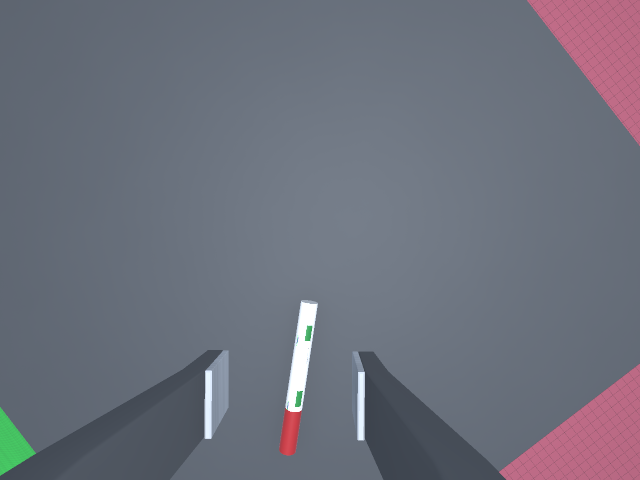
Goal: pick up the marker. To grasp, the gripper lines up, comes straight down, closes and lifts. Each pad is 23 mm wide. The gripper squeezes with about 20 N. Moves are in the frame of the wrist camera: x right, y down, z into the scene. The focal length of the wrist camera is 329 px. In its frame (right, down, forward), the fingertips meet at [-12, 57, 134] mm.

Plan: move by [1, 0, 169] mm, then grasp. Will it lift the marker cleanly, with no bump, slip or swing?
No

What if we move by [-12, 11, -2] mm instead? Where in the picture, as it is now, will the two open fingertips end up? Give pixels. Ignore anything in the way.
[196, 408] and [321, 409]

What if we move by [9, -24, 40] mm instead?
[266, 302] and [360, 302]

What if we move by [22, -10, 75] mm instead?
[295, 313] and [374, 313]

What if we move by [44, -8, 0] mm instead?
[337, 359] and [460, 360]
